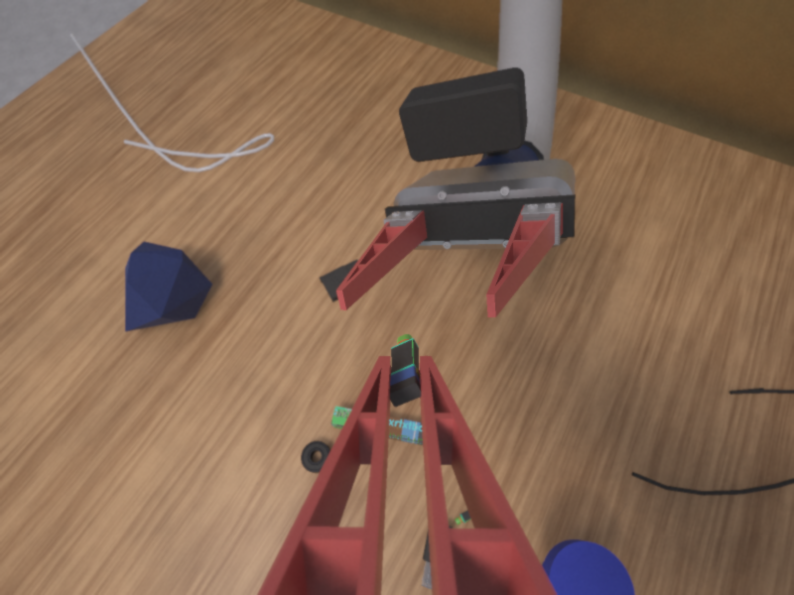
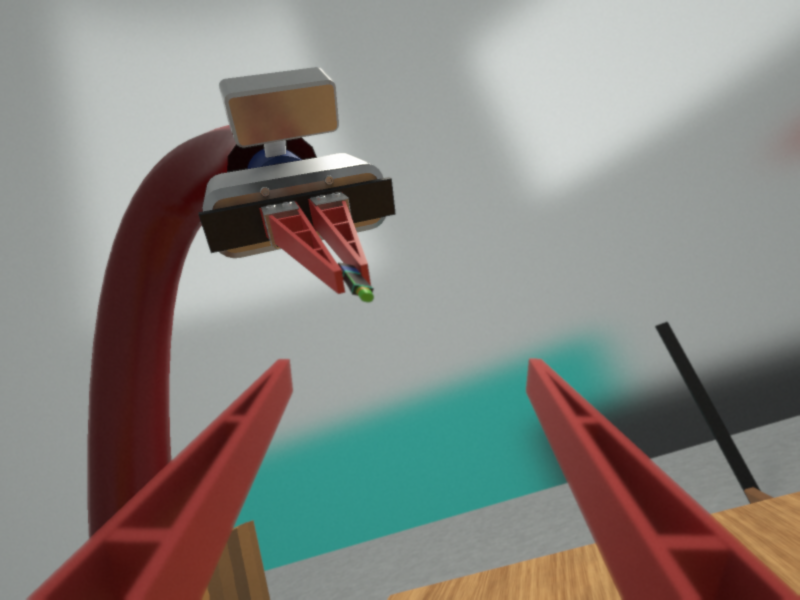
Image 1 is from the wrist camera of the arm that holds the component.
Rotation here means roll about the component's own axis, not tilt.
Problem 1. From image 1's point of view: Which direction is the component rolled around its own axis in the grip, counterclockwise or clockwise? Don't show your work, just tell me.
counterclockwise

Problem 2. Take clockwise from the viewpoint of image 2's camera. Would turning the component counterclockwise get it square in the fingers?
yes
